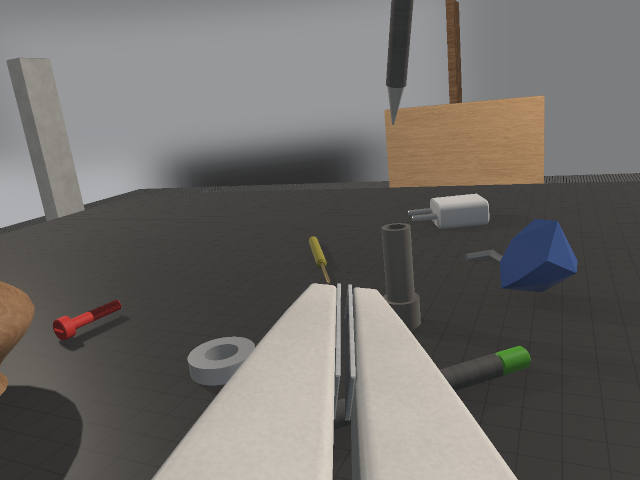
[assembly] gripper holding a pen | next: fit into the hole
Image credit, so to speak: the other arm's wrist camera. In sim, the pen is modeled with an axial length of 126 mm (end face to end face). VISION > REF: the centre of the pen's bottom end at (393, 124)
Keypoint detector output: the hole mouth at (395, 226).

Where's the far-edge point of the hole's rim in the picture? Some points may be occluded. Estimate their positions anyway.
(395, 224)
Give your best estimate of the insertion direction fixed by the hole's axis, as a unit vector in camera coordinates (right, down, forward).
[0.10, 0.96, 0.26]
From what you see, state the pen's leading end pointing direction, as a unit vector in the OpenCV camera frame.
[0.00, 0.85, 0.52]
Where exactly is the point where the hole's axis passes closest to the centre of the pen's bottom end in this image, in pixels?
(388, 126)
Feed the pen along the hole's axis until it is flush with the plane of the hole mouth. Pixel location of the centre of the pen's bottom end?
(399, 222)
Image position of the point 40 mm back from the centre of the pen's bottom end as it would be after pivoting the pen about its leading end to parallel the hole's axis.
(386, 25)
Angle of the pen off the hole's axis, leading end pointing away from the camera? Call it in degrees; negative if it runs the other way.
+16
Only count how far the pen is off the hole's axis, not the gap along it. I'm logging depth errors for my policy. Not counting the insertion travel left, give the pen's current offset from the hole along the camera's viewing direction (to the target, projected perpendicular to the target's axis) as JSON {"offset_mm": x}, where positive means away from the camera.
{"offset_mm": 6.9}
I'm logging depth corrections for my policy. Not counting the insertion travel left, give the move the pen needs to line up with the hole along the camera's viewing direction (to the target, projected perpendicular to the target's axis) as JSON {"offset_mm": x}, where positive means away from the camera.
{"offset_mm": -6.9}
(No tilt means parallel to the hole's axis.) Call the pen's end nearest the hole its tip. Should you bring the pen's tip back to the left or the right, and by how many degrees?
The right, 8°
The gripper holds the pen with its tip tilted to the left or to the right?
The tip is tilted to the left.
